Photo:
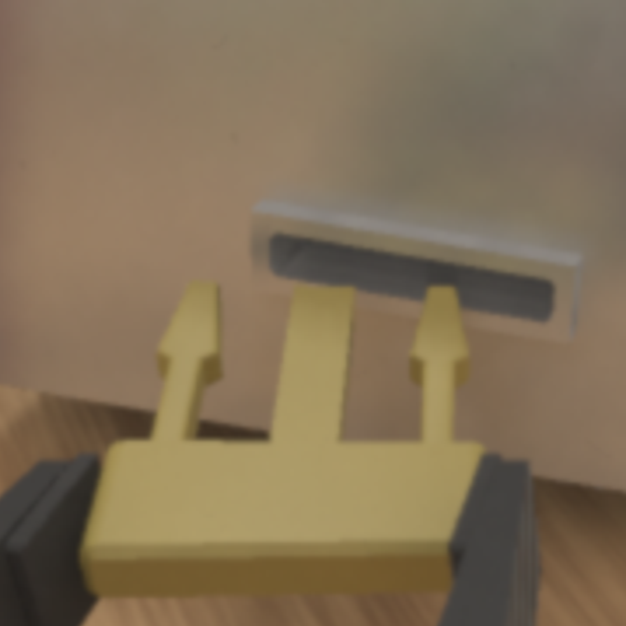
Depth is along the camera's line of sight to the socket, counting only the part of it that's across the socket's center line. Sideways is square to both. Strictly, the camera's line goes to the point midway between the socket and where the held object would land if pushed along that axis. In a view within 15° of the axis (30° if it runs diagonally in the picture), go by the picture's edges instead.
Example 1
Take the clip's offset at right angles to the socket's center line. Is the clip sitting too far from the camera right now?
Yes
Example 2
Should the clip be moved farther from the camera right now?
No
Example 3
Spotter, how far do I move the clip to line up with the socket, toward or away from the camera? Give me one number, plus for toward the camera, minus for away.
+7.1 mm
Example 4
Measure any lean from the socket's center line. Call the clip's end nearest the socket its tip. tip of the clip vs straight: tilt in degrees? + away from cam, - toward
-3°
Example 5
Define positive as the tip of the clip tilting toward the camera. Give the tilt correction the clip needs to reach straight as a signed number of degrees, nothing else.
-3
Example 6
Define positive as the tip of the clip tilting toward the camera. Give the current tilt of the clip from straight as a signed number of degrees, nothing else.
3
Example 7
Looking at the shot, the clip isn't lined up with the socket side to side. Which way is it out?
Left
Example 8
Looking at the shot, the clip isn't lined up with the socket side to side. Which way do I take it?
Right
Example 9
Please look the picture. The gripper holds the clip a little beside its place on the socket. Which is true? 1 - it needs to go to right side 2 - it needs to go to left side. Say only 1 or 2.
1
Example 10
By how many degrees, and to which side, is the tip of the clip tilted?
20° to the left
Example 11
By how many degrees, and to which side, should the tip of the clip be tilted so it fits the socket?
20° to the right
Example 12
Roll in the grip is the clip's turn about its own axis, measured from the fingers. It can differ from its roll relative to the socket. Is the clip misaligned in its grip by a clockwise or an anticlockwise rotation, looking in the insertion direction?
Clockwise
